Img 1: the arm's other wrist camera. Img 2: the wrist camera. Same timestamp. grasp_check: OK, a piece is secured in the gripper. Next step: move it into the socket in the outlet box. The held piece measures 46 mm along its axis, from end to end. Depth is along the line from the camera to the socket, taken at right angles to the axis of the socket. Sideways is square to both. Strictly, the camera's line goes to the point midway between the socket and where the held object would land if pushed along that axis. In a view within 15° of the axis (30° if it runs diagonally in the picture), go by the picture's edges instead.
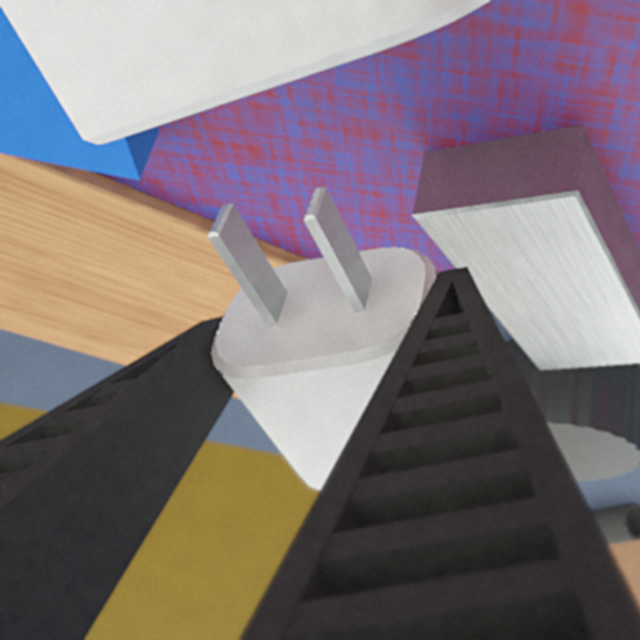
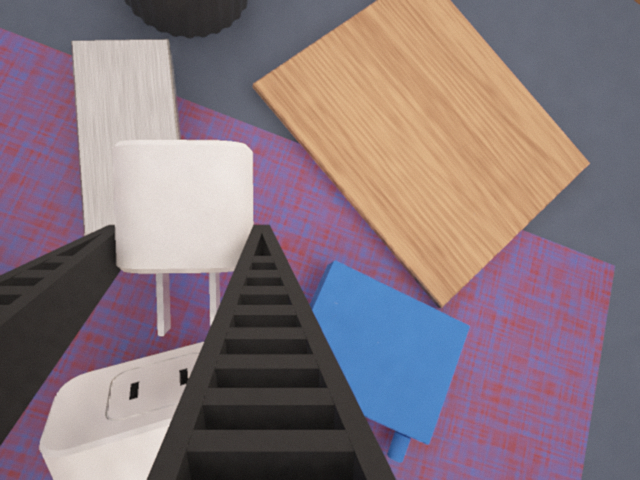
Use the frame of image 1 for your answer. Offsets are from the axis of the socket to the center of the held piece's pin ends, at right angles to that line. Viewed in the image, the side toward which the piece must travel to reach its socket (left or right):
Right
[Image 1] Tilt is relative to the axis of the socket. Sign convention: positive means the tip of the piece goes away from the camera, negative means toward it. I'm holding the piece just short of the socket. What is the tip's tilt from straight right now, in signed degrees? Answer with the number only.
-19
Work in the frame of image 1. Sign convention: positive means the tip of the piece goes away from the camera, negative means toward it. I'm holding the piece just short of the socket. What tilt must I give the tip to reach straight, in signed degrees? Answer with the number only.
19
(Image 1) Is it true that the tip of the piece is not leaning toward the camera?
No
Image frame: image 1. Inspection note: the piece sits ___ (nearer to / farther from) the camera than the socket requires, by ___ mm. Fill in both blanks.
Farther from, 5 mm
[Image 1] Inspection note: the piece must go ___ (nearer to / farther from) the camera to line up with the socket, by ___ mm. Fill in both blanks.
Nearer to, 5 mm
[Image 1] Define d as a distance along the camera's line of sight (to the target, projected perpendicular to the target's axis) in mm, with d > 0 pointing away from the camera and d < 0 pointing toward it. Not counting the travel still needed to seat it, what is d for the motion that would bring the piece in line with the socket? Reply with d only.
-5
